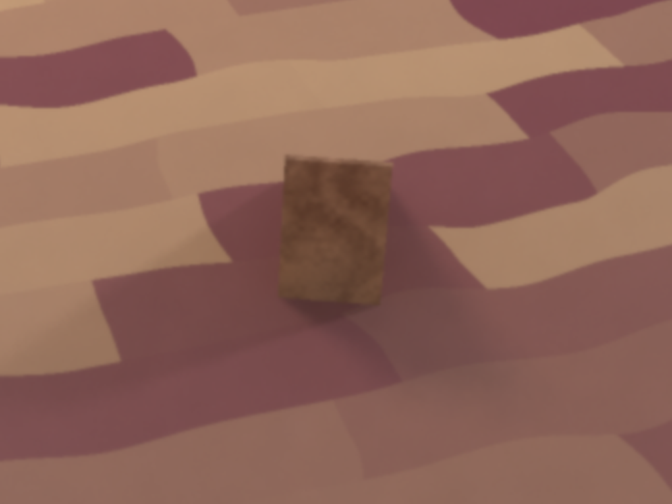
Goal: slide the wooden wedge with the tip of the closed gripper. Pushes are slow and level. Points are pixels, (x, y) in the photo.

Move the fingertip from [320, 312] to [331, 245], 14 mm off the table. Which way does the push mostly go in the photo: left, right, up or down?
up

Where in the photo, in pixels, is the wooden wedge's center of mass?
[335, 211]

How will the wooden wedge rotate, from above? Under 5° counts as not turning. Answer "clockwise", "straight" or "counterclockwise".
straight
